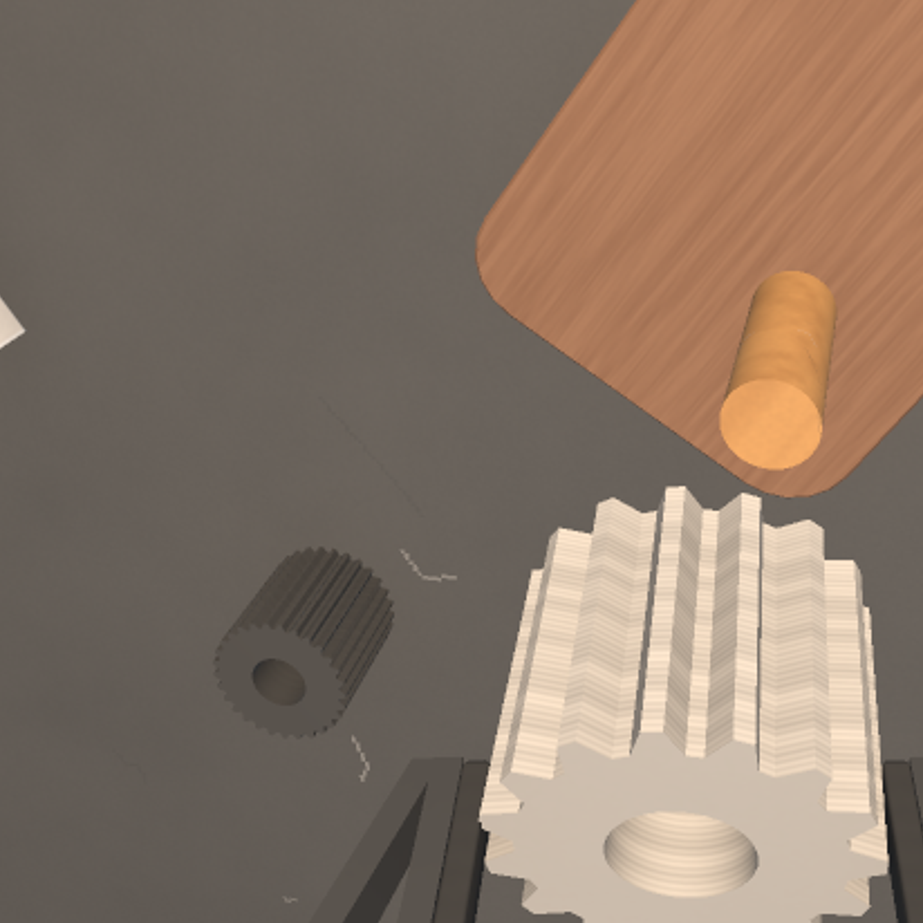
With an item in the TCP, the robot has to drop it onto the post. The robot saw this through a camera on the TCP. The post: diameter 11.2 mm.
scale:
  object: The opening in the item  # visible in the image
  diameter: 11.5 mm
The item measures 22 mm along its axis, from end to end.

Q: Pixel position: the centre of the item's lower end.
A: (698, 606)

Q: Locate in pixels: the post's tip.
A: (770, 424)

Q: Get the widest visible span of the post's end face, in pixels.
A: 103 px

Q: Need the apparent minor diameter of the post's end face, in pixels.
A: 88 px

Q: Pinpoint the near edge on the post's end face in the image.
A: (780, 381)

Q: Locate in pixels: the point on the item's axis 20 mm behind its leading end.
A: (682, 833)

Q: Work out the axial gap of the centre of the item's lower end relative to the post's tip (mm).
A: 26 mm

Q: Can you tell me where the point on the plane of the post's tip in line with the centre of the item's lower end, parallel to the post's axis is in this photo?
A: (737, 446)

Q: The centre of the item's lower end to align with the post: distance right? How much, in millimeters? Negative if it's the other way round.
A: 3

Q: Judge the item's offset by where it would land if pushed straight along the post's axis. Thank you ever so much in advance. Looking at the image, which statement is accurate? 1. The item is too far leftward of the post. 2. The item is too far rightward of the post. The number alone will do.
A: 1

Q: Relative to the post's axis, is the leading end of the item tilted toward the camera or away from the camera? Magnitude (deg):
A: Toward, 11.2°

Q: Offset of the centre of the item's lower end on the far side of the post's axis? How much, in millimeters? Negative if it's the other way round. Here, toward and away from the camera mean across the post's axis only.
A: 4

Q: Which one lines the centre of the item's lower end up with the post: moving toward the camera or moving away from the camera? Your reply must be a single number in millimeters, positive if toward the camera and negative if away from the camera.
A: 4

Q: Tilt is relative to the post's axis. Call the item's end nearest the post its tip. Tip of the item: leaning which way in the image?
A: Left

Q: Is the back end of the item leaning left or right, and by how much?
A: Right, 8.1°
